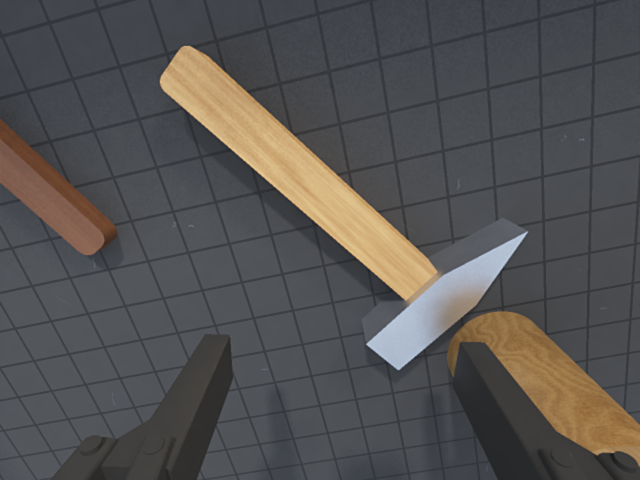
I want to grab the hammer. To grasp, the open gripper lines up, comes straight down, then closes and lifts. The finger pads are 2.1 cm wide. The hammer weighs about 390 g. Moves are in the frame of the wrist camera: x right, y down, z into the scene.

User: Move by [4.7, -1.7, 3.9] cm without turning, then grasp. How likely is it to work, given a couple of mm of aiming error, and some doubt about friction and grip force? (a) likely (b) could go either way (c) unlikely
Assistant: b

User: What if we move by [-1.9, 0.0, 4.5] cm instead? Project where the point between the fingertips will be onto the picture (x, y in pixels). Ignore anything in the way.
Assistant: [301, 331]

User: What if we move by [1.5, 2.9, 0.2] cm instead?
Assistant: [381, 432]

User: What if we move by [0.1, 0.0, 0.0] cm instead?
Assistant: [347, 361]
